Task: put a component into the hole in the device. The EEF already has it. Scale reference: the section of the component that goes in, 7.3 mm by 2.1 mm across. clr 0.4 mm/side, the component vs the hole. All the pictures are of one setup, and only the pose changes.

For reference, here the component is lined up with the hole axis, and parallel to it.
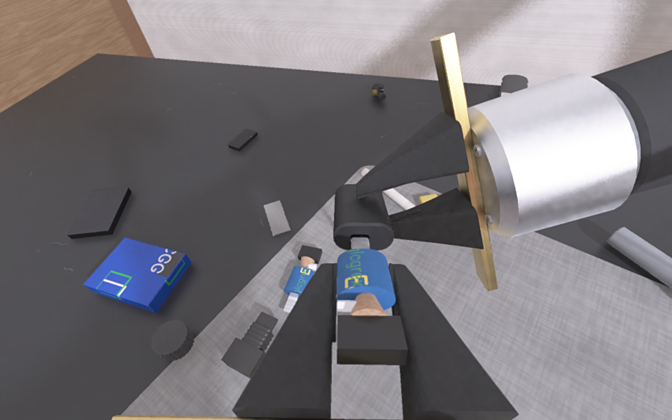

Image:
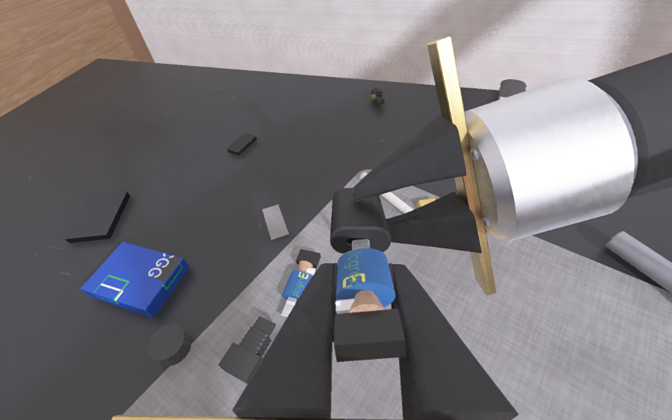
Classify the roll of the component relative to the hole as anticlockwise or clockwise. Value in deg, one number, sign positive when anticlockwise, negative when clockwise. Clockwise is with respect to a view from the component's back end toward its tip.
7.7
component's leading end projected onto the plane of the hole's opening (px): (360, 241)
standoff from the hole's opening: 0.2 mm

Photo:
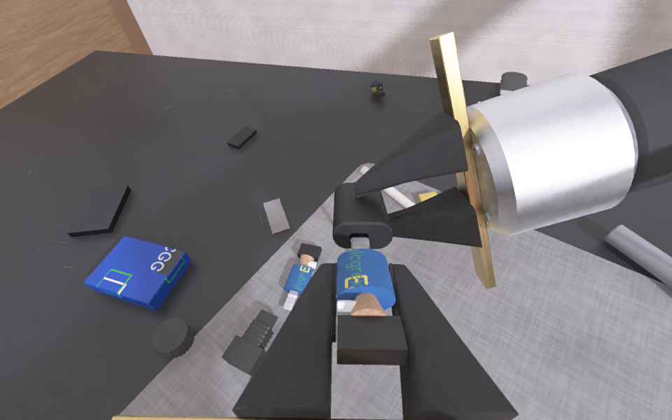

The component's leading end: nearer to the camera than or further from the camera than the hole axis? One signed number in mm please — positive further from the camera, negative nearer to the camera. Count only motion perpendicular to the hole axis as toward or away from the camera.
0.1

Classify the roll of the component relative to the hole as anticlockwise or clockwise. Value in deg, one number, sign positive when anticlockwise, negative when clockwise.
0.0
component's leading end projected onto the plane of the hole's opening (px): (359, 236)
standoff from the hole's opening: 2.5 mm

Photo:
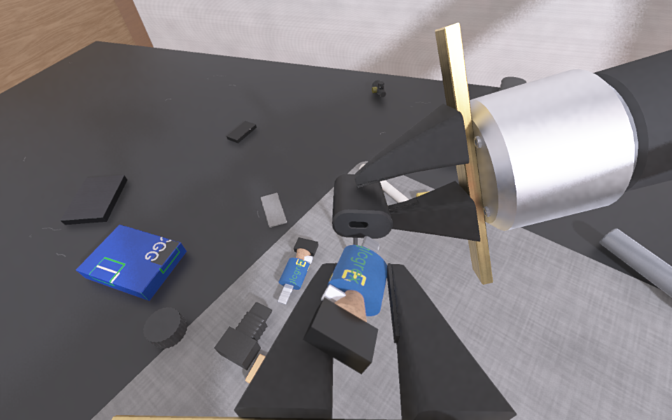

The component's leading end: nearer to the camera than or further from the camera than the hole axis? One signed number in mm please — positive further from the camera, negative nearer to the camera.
5.8

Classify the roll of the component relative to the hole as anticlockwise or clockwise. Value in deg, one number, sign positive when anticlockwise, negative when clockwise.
-24.6
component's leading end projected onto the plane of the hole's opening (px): (371, 235)
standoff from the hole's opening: 4.6 mm

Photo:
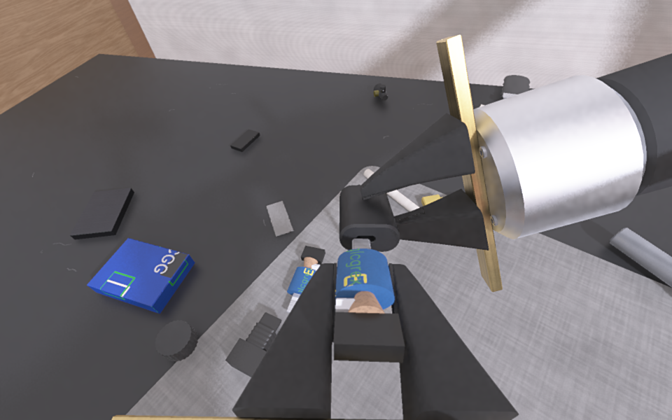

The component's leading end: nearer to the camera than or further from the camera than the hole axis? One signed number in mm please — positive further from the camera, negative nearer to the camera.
-0.4

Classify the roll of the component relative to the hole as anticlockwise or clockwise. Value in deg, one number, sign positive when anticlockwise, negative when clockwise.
0.0
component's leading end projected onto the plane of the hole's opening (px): (360, 238)
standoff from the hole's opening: 1.7 mm

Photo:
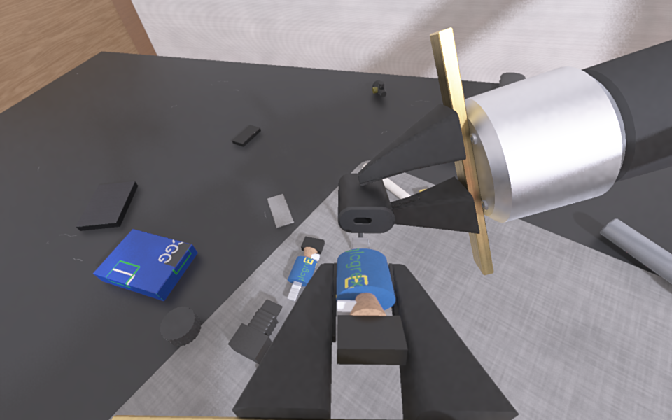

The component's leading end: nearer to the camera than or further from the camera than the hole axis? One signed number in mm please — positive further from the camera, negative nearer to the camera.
2.2

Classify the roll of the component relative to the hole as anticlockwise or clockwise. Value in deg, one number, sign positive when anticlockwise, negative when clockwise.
0.1
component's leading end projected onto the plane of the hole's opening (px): (358, 225)
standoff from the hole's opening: 12.3 mm

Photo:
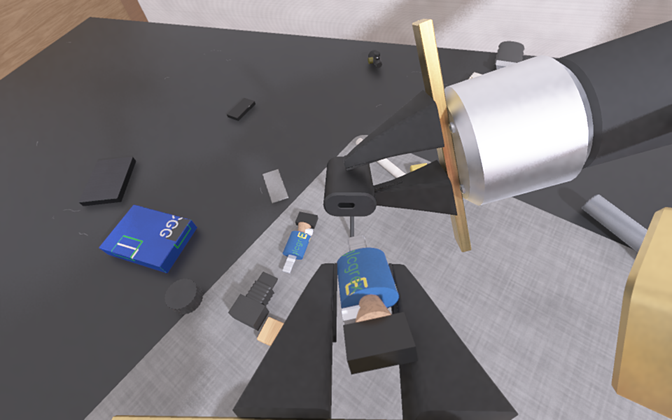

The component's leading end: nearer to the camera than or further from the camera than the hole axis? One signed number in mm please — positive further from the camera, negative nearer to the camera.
0.9

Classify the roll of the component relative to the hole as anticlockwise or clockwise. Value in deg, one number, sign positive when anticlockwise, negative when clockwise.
12.9
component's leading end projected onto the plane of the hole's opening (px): (353, 206)
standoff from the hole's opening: 25.5 mm
